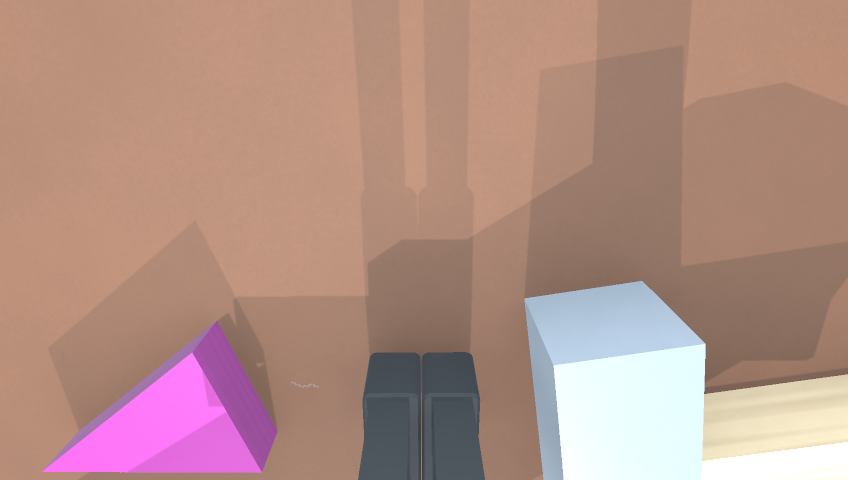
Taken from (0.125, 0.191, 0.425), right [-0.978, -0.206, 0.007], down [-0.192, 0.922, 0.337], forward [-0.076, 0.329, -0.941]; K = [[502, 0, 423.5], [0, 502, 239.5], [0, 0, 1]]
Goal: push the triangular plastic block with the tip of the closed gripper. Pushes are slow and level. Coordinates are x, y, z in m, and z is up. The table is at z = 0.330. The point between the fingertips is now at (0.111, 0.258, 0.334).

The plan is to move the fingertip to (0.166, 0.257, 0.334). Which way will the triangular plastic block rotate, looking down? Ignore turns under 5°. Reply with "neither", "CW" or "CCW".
CCW
